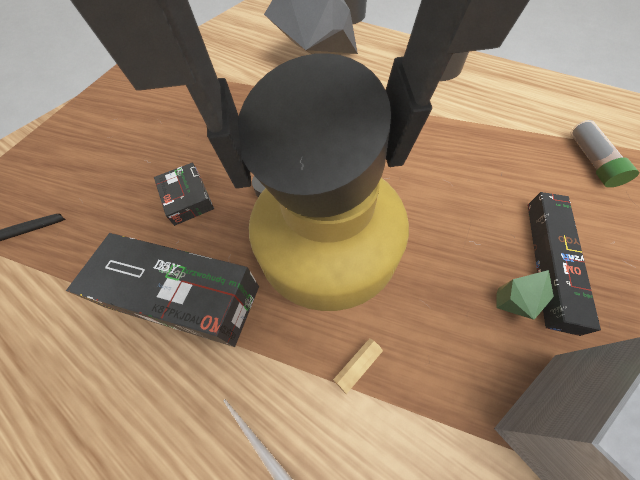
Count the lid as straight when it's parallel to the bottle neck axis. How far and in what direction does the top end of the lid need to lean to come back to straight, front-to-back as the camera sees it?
18° away from the camera
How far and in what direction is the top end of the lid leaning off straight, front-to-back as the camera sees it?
18° toward the camera
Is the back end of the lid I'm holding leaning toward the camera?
Yes.
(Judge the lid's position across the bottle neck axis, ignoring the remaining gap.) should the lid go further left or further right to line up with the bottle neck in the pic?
further right
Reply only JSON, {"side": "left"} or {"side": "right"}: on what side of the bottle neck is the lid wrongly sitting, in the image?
{"side": "left"}
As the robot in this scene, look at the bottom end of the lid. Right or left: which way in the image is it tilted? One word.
right
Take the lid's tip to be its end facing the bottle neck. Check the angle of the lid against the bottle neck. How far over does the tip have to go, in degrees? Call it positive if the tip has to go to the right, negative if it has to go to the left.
-8°
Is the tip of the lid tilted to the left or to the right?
The tip is tilted to the right.
